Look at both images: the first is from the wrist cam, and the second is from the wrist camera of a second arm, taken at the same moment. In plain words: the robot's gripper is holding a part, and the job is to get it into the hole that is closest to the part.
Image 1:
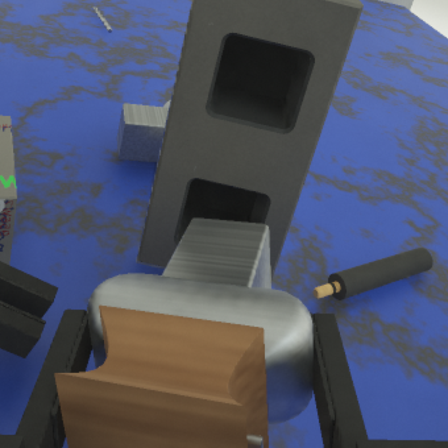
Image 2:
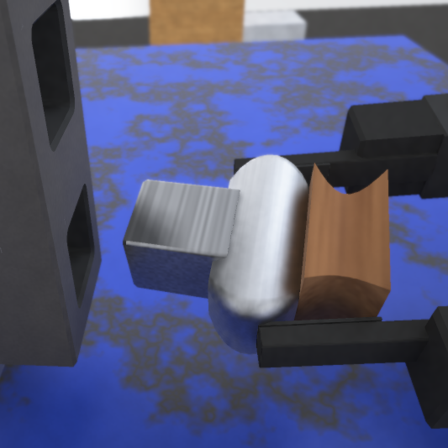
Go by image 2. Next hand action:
Tilt the part's rear end 7 degrees toward the top of the picture and 9 degrees to the far side, pivoting on its tip. Turn it 17 degrees clockwise, as seen from its rear end. Shift the part 3.0 mm toward the bottom of the picture and 2.0 mm to the near side. Then guide it straight in.
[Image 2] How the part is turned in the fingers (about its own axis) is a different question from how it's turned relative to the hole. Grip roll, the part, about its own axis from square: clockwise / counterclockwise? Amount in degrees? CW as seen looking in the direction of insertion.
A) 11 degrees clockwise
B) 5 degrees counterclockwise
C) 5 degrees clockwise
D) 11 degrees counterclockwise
B
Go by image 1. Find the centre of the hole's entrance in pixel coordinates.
(221, 220)
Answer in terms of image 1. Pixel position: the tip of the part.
(232, 253)
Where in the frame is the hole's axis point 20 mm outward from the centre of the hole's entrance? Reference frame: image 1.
(215, 271)
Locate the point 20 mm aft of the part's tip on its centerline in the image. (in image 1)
(211, 309)
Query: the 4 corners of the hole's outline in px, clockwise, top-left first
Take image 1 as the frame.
(191, 179), (269, 197), (249, 260), (175, 243)
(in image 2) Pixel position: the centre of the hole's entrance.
(82, 245)
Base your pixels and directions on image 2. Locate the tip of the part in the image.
(138, 233)
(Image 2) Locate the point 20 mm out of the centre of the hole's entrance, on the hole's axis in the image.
(164, 246)
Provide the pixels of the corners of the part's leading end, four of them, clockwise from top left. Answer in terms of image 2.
(143, 180), (152, 227), (134, 285), (122, 242)
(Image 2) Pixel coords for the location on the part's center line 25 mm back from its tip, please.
(241, 247)
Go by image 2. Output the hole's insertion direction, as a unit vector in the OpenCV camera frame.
[-1.00, -0.02, 0.08]
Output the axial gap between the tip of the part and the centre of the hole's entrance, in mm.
13.5
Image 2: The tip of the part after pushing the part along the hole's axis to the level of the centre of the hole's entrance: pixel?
(84, 233)
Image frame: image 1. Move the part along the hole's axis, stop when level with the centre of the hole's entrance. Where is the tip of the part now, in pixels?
(234, 220)
